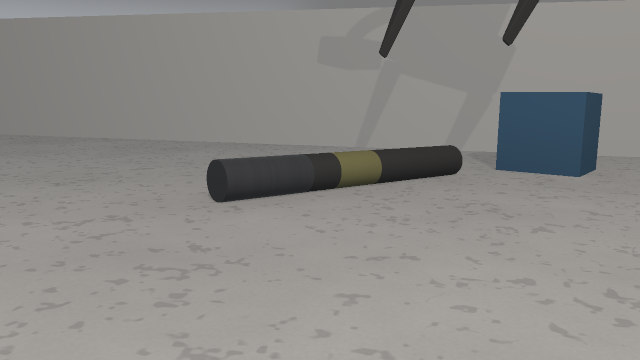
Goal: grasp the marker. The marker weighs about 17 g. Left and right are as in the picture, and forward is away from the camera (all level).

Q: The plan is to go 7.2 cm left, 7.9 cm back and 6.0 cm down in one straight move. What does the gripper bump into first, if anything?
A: Nothing
